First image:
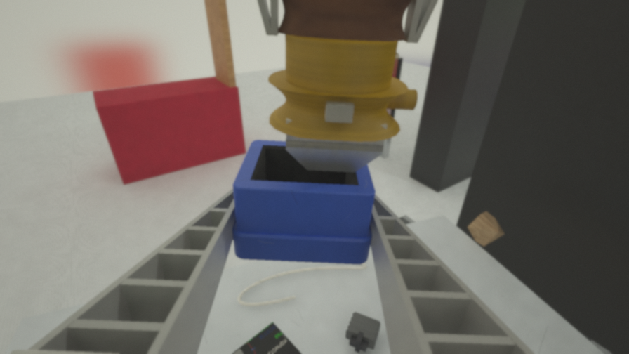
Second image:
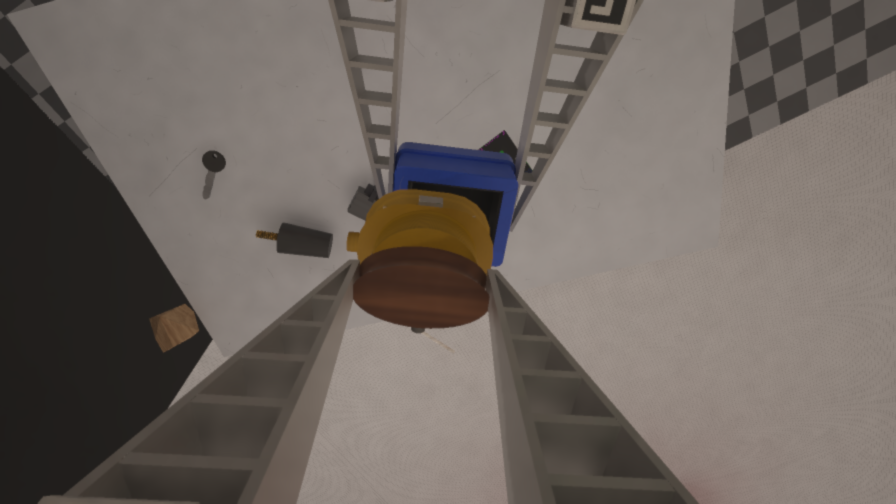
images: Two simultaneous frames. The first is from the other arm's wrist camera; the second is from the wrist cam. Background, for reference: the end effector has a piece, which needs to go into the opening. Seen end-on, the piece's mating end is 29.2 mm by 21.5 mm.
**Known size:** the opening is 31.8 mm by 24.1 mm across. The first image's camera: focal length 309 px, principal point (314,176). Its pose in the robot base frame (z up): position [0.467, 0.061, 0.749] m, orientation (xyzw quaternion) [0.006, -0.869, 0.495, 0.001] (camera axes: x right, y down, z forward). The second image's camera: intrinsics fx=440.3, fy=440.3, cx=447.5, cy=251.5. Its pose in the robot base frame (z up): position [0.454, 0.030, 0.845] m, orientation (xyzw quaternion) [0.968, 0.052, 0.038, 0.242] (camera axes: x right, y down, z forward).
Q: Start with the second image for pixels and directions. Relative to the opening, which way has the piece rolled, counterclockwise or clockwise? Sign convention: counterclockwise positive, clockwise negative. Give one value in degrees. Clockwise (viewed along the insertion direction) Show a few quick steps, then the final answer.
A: Across its tip, its midline runs from (406,216) to (450,221)
Matched to the opening, that would run from (406,216) to (450,221)
So it's rolled about 0°
So: 0

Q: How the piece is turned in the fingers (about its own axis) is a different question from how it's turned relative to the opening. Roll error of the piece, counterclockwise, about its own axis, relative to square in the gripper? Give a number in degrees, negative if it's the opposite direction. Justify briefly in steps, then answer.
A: Across its tip, its midline runs from (406,216) to (450,221)
Square in the fingers, that would run from (406,217) to (450,220)
So it's rolled about 2° clockwise
So: -2

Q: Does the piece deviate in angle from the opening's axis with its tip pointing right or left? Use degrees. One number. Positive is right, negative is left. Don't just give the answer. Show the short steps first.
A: Tip at (428,219)
50 mm back along its center line: (421,296)
If it were straight, that would be at (421,296)
The difference has a component of 0.1 px right
At about 3.81 px/mm, that's 0.1 / 3.81 = 0.0 mm
Its rear end leans asin(0.0 / 50) = 0° that way
So: 0

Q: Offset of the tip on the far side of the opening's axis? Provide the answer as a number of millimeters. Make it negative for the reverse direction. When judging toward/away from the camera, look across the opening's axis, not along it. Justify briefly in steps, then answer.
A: The second image: tip at (428,219), opening at (451,219)
The first image: tip at (330,163), opening at (306,163)
Let g be the gap along the axis, d the offset away from the second image's camera, and s the offset to the right in the second image
s ≈ -8.5 mm
In the second image it looks -0.5 mm out along the axis: 0.41 g + 0.91 d + 0.06 s = -0.5
In the first image it looks 0.4 mm out along the axis: 0.88 g + 0.47 d - 0.03 s = 0.4
Solving: g = 0.2 mm, d = -0.1 mm
So: -0.1

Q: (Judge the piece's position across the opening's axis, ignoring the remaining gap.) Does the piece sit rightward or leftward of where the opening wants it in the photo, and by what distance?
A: Leftward, 8.5 mm

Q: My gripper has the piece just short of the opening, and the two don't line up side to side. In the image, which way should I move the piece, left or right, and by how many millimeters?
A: Right, 8.5 mm
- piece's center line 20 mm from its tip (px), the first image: (335,106)
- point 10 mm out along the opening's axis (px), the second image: (452,231)
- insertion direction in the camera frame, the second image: [0.00, -0.47, 0.88]
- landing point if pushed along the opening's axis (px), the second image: (428,218)
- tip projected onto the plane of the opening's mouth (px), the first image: (330,163)
